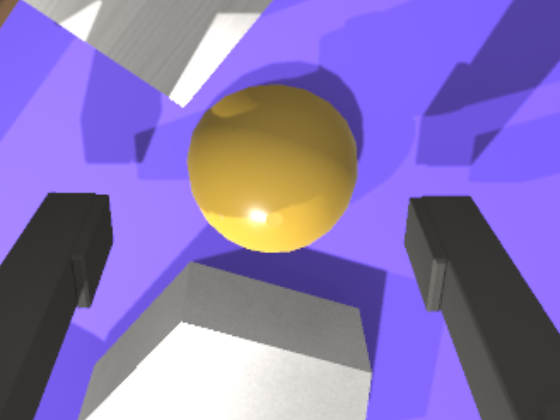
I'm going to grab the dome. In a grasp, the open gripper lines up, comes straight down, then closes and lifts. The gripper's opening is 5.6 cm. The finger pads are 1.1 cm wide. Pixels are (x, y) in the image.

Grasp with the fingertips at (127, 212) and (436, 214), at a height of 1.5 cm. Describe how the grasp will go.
It slips out as the fingers close.
